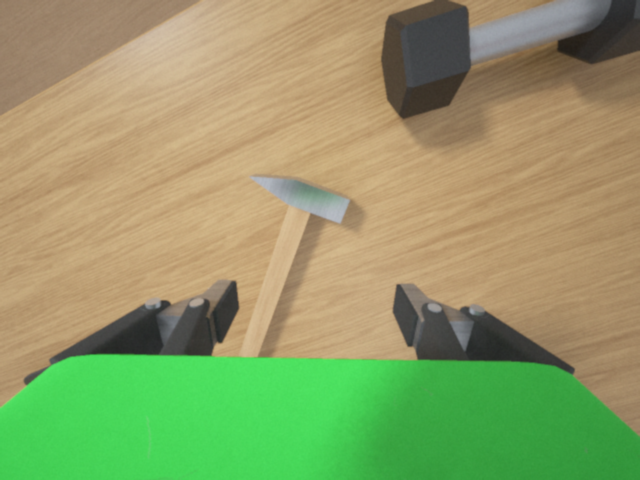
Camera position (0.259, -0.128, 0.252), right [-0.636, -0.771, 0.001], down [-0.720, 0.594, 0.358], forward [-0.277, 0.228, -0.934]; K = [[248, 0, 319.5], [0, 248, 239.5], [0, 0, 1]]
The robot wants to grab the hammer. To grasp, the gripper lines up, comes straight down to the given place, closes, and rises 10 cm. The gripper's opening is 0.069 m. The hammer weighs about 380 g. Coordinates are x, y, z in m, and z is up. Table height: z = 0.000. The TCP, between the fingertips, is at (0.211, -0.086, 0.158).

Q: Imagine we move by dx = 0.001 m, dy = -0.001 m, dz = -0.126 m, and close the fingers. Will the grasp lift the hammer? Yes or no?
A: No
